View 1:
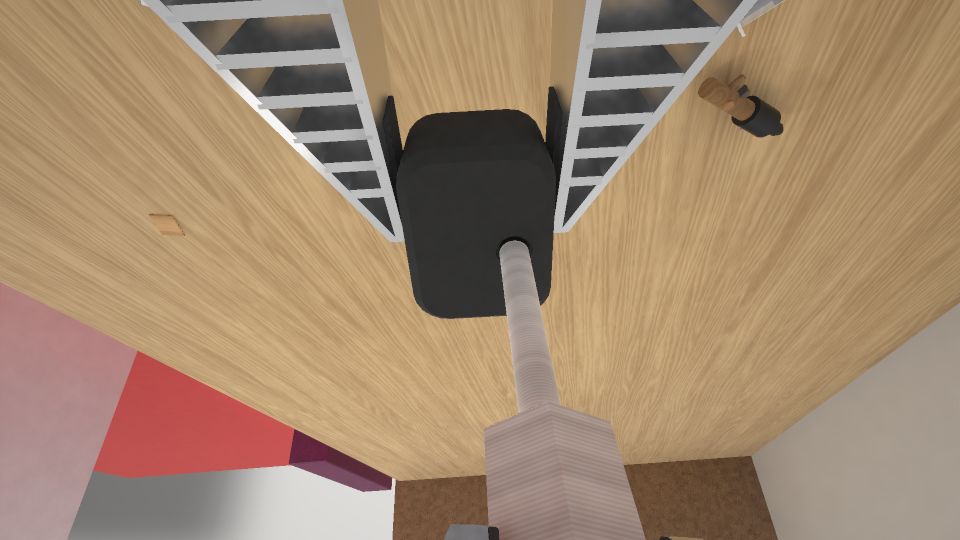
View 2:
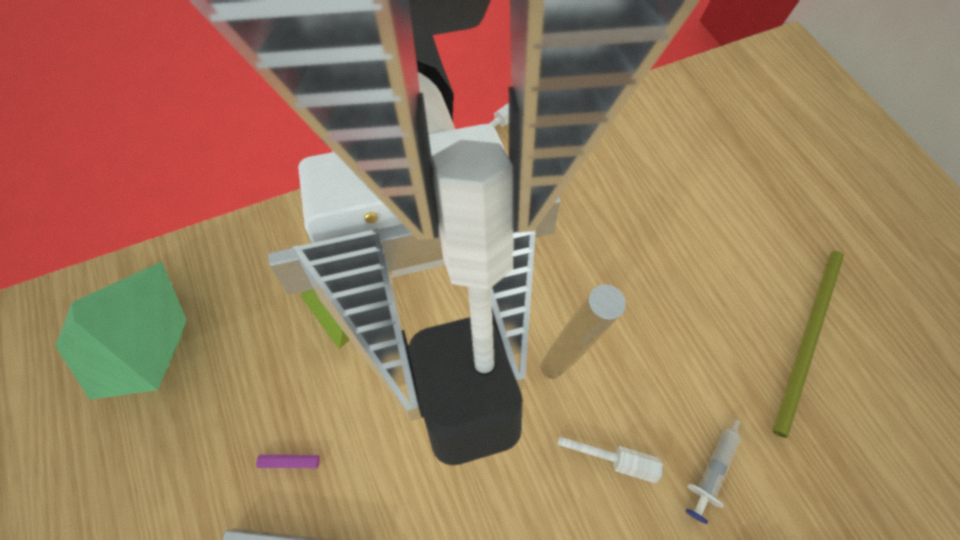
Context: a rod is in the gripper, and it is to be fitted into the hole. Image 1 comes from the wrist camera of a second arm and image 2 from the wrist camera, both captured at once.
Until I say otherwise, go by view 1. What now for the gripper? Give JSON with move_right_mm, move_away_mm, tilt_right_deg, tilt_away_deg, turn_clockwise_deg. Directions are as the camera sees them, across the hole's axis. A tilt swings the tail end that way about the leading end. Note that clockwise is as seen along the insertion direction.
{"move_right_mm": 0.1, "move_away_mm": -0.1, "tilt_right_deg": 0, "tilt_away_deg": 0, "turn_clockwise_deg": 0}
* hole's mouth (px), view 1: (514, 251)
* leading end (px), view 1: (514, 253)
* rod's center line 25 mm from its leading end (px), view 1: (529, 345)
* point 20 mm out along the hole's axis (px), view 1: (525, 320)
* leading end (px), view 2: (484, 364)
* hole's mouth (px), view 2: (484, 364)
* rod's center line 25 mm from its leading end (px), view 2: (480, 311)
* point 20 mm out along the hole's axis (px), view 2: (481, 323)
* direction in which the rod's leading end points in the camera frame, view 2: [0.04, 0.70, 0.71]
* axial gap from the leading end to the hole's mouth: 0 mm
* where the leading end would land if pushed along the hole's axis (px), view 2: (484, 365)
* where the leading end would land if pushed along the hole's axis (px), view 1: (513, 251)
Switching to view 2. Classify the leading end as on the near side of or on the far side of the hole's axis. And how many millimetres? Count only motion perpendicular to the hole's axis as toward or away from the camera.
0 mm
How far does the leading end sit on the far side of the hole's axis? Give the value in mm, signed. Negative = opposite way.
0
